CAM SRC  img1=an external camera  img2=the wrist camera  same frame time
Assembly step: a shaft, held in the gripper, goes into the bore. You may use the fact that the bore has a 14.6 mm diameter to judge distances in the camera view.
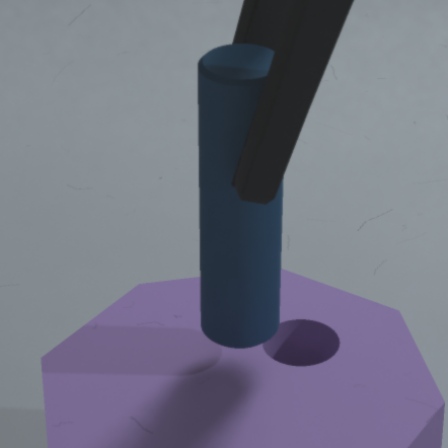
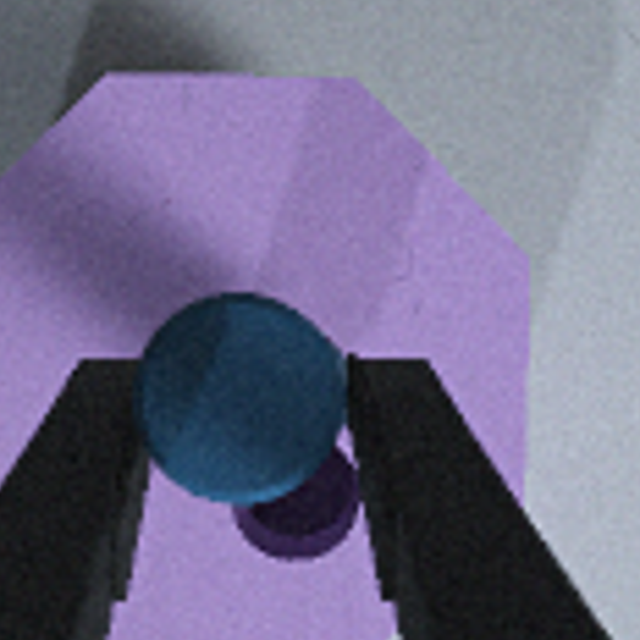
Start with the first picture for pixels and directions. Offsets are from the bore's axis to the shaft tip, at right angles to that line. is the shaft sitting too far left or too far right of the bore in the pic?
too far left
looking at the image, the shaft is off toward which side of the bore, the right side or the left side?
the left side
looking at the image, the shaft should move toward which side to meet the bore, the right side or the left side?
the right side
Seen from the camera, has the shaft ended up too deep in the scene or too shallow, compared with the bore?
Too shallow
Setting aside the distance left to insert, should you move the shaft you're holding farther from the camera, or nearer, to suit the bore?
Farther
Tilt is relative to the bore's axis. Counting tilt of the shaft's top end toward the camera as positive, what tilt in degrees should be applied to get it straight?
-3°
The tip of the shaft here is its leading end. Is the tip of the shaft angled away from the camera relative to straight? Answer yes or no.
yes
